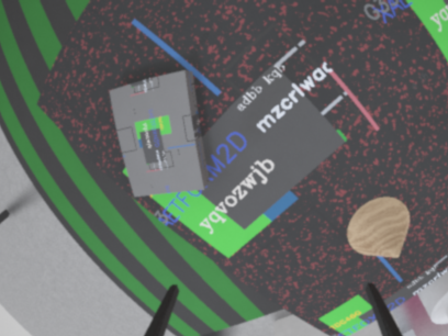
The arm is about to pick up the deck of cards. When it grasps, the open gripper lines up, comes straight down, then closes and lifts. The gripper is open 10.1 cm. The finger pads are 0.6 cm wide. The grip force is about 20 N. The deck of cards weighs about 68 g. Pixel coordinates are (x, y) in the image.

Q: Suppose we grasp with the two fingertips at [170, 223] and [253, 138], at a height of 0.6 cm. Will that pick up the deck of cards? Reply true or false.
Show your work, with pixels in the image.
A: Way in: clear.
The fingers overlap it by 1.1 cm from their tips.
They meet a corner or a slope.
That's too steep for friction to hold.
Answer: false
